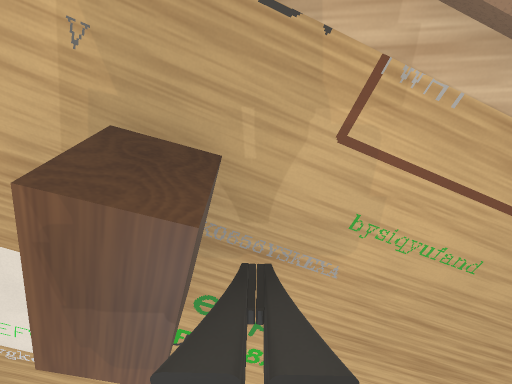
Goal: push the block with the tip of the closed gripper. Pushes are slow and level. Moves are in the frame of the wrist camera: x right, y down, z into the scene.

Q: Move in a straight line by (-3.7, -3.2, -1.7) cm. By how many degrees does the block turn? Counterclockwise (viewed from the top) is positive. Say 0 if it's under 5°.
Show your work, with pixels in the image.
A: The push goes from (256, 270) to (121, 169).
In the image, it goes mostly left.
The center of mass is at (134, 255). Projected to the push's height, it's at (142, 242).
The push's line passes above the center of mass.
Pushing left, above the center of mass, turns it counterclockwise.
Answer: 30

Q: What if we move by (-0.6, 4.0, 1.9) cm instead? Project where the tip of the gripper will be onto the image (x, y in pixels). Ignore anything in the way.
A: (240, 356)

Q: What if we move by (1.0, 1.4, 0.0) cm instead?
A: (286, 313)
